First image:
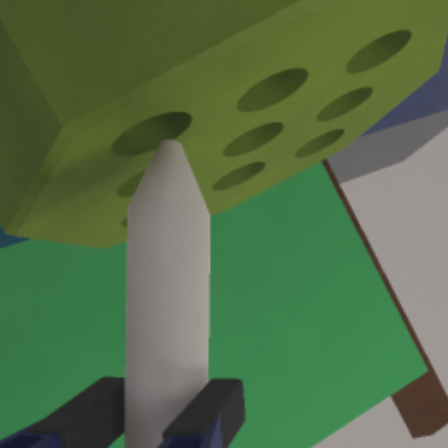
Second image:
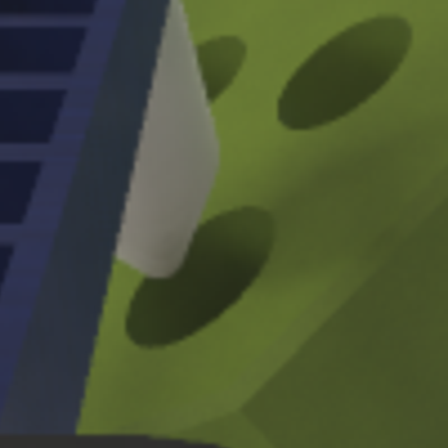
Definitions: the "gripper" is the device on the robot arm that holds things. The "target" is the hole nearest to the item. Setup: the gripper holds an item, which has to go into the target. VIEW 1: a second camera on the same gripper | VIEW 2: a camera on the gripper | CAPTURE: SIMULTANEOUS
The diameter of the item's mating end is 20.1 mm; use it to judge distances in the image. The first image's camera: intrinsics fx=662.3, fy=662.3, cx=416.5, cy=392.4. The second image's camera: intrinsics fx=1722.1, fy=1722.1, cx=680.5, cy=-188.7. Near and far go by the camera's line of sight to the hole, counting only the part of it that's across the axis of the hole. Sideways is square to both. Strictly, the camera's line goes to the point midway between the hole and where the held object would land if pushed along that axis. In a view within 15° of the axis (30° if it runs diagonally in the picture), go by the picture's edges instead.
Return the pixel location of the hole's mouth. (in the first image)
[152, 134]
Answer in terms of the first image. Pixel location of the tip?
[170, 143]
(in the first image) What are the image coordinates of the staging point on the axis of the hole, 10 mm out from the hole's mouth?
[172, 170]
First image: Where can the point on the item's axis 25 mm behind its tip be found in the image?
[169, 240]
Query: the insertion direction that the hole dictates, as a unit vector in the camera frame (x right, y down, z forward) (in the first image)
[-0.45, -0.88, -0.16]
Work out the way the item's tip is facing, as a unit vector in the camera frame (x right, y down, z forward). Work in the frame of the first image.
[0.01, -1.00, 0.00]
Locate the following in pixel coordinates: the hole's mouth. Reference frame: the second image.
[200, 274]
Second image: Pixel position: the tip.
[162, 261]
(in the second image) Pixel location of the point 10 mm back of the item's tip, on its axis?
[146, 211]
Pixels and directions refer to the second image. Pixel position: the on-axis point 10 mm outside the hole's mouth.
[152, 221]
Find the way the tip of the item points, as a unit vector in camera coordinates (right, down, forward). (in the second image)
[0.00, 0.77, 0.64]
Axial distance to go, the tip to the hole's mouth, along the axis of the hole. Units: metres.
0.0039 m
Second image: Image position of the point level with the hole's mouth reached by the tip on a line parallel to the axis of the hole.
[181, 281]
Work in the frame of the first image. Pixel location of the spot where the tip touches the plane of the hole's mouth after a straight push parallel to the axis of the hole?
[163, 129]
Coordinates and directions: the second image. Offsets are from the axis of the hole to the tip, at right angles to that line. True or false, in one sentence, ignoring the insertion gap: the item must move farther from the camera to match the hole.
False, it must not move farther from the camera.
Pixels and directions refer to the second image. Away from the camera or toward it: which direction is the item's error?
Away from the camera.
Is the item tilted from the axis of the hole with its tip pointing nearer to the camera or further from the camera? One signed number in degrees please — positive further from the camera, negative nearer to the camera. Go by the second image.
26
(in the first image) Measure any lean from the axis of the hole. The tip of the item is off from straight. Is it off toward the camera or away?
away
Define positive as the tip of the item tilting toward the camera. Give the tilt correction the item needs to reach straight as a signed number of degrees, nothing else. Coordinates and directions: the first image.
4
